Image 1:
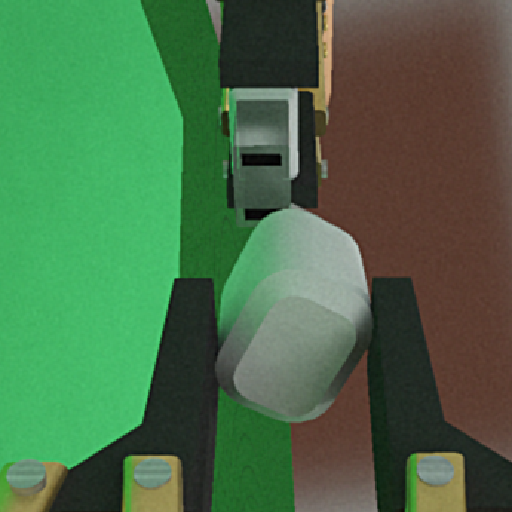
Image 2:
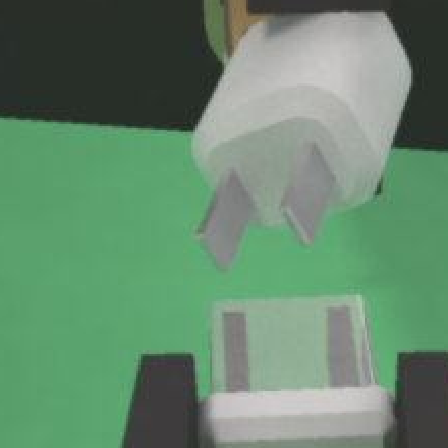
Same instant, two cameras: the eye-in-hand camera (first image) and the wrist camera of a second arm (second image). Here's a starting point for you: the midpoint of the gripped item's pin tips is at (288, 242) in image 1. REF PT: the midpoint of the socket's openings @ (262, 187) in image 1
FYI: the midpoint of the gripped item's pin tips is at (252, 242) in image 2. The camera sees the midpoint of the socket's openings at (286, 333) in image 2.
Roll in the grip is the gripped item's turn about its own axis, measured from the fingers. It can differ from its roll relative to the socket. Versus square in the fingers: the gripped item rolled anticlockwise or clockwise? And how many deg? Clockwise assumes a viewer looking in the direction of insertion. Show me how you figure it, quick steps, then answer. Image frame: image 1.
Across its tip, its midline runs from (273, 234) to (303, 249)
Square in the fingers, that would run from (271, 242) to (305, 241)
So it's rolled about 28° clockwise
Answer: Clockwise, 28°

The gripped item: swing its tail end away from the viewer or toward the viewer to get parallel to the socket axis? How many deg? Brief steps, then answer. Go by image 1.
If it were straight, the gripped item would be seen about 39° from end-on
It's seen about 22° from end-on
Its tail end leans 39 - 22 = 17° toward the viewer, so its tip points away from the viewer
Answer: Away, 17°

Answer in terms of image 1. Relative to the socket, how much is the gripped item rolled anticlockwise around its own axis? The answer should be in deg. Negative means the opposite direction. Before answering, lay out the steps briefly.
Across its tip, its midline runs from (273, 234) to (303, 249)
Matched to the socket, that would run from (271, 242) to (305, 241)
So it's rolled about 28° clockwise
Answer: -28

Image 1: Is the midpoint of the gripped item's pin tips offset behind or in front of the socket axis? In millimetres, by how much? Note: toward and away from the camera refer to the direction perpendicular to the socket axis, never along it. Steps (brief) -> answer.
Image 1: tip at (288, 242), socket at (262, 187)
Image 2: tip at (252, 242), socket at (286, 333)
Let g be the gap along the axis, d the offset away from image 1's camera, and s the offset to the right in image 1
s ≈ 5.1 mm
In image 1 it looks 9.8 mm out along the axis: 0.58 g + 0.81 d - 0.02 s = 9.8
In image 2 it looks -3.3 mm across the axis (right is positive): -1.0 d + 0.03 s = -3.3
Solving: g = 12.3 mm, d = 3.5 mm
Answer: Behind, 3.5 mm

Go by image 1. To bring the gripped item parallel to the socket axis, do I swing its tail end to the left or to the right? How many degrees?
Left, 1°

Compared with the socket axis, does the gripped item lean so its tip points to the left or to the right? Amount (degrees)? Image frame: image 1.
Left, 1°

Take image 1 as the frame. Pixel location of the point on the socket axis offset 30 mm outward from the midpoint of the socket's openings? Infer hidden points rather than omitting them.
(259, 290)

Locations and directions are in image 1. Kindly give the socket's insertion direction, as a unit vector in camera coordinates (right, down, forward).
[-0.02, -0.74, 0.67]

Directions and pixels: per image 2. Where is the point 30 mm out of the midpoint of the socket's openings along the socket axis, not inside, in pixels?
(273, 194)

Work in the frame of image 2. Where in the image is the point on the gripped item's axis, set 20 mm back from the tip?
(288, 154)

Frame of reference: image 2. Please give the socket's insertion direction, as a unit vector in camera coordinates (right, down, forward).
[0.09, 0.73, -0.68]

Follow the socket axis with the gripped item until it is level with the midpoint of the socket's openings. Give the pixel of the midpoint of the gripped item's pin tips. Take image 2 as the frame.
(256, 302)

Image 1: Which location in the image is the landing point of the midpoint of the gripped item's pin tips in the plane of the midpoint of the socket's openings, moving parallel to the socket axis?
(288, 203)
